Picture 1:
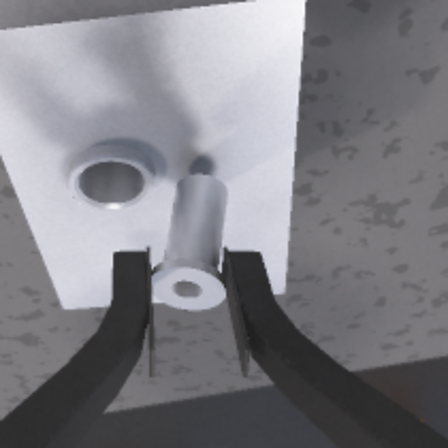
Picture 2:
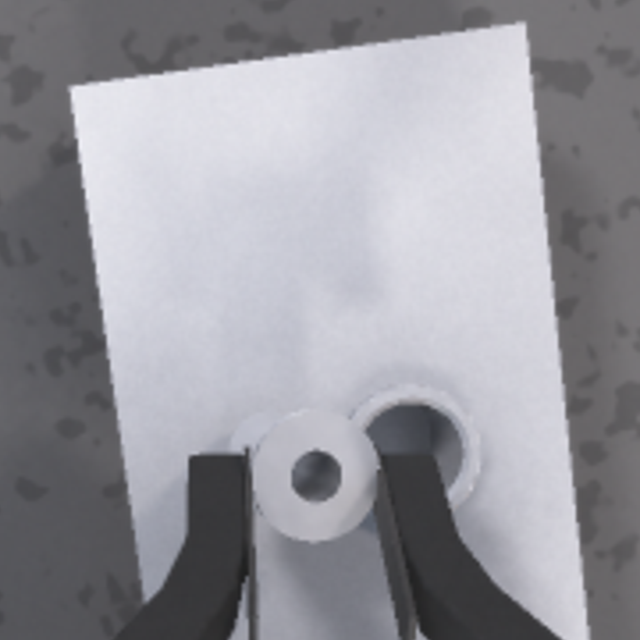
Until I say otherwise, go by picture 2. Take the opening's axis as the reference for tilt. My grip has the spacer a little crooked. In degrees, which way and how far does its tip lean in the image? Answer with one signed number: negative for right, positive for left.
10°
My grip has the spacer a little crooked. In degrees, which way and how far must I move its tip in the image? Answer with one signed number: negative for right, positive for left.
-10°
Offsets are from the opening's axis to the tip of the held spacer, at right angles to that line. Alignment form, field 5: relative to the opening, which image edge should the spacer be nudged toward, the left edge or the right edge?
Right edge
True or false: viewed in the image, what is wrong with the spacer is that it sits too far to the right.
False
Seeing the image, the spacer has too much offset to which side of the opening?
The left
